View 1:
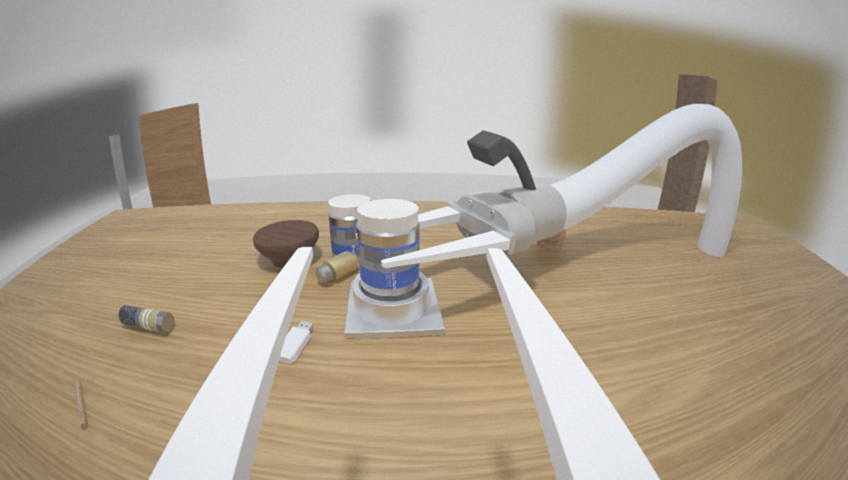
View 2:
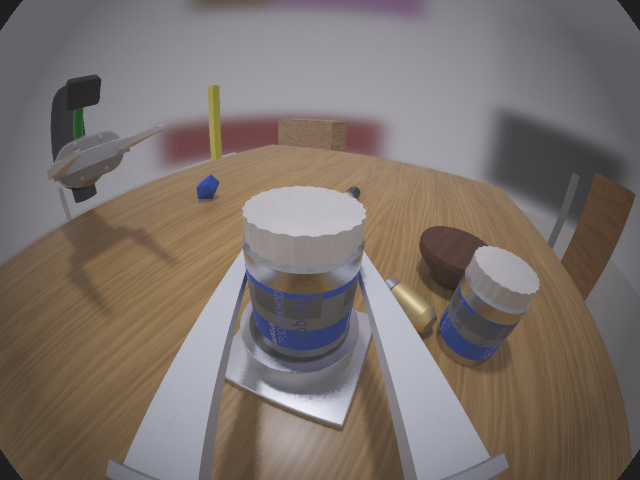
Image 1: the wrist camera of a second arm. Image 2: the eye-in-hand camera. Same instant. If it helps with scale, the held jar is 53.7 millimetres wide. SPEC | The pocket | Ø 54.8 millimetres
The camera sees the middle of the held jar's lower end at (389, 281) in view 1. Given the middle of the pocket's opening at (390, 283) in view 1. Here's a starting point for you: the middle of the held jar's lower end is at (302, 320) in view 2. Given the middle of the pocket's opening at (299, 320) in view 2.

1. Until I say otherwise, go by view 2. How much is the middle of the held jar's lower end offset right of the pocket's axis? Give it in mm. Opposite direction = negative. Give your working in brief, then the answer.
Bottom at (302, 320), pocket at (299, 320)
Gap along the axis ≈ 0.4 mm
Pushed straight in, it lands at (302, 320)
Its miss has a component of 2.9 px right
Scale that way ≈ 1.71 px/mm
Offset = 2.9 / 1.71 = 1.7 mm
So: 1.7

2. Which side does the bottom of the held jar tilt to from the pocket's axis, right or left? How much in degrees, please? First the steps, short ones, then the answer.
Bottom at (302, 320)
50 mm back along its center line: (303, 248)
If it were straight, that would be at (302, 248)
The difference has a component of 0.9 px right
At about 2.21 px/mm, that's 0.9 / 2.21 = 0.4 mm
Its tail end leans asin(0.4 / 50) = 0° that way
So: 0°
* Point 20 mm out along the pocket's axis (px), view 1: (390, 263)
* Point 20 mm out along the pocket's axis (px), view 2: (298, 296)
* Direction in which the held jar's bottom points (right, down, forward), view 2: [-0.06, 0.86, 0.51]
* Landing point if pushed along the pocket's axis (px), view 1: (389, 282)

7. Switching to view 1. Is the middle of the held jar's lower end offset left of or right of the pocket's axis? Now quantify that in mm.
Left, 0.5 mm

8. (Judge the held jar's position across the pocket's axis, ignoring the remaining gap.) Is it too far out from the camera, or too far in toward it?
Too far out from the camera, 1.6 mm.

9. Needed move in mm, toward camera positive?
1.6 mm
